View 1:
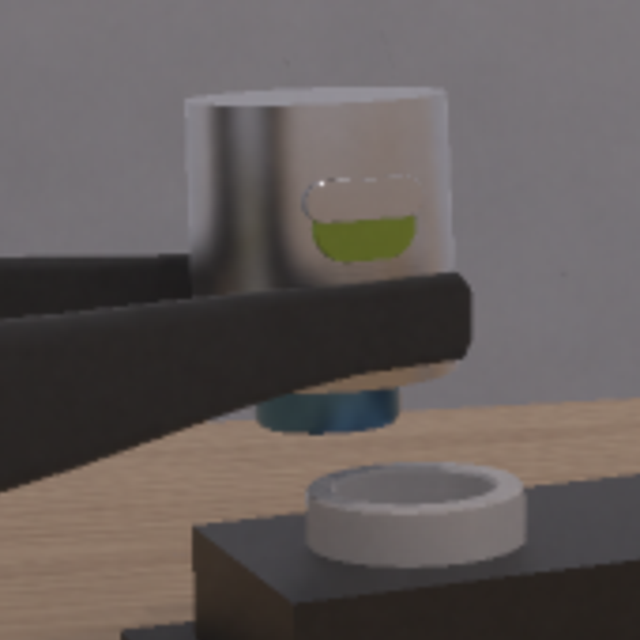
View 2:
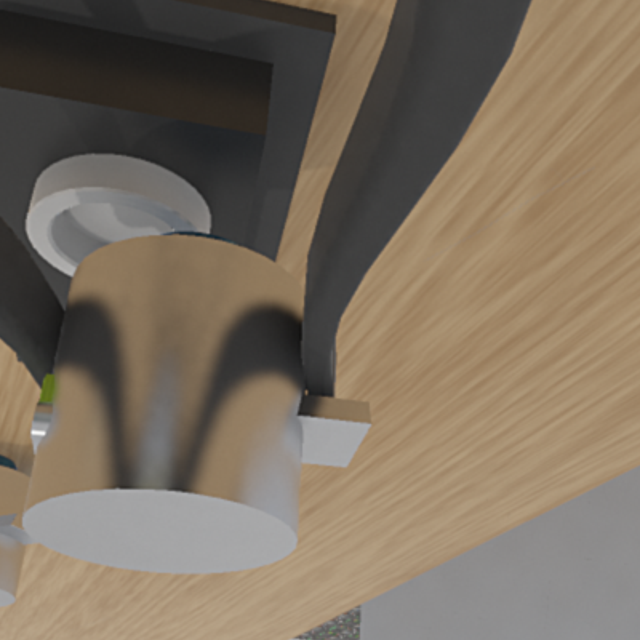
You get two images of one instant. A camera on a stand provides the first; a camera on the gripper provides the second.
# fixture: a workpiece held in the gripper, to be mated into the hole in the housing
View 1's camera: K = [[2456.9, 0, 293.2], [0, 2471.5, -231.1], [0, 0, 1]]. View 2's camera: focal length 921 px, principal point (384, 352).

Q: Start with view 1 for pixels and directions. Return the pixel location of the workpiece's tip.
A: (327, 420)
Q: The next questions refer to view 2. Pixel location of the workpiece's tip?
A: (197, 267)
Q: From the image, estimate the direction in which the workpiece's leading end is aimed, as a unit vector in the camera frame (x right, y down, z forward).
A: [0.01, -0.87, 0.49]
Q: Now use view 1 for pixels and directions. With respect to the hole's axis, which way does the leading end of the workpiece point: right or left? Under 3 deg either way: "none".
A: none
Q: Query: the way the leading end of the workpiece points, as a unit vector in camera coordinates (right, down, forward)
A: [0.04, 1.00, -0.07]
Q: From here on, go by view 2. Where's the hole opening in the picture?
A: (117, 245)
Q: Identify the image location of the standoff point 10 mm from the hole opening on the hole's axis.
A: (107, 296)
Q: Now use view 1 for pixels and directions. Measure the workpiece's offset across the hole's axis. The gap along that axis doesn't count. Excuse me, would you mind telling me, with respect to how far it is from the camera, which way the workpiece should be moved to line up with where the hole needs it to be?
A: Nearer the camera
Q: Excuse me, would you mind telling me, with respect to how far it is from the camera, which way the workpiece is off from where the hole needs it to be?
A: Too far from the camera
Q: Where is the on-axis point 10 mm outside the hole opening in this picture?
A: (411, 407)
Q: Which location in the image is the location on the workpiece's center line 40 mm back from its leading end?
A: (316, 121)
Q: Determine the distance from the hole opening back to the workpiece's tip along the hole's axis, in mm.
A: 6.7 mm
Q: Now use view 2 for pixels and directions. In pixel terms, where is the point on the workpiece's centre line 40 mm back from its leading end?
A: (166, 512)
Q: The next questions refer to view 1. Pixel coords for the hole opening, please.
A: (414, 485)
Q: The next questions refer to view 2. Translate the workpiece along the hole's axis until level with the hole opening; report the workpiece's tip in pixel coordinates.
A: (202, 232)
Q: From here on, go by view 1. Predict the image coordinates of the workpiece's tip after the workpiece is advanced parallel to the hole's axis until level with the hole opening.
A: (329, 470)
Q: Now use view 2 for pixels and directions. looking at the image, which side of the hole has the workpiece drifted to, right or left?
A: right
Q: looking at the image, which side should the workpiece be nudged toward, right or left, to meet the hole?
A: left
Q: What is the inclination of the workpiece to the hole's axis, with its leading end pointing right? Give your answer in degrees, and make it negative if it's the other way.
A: 0
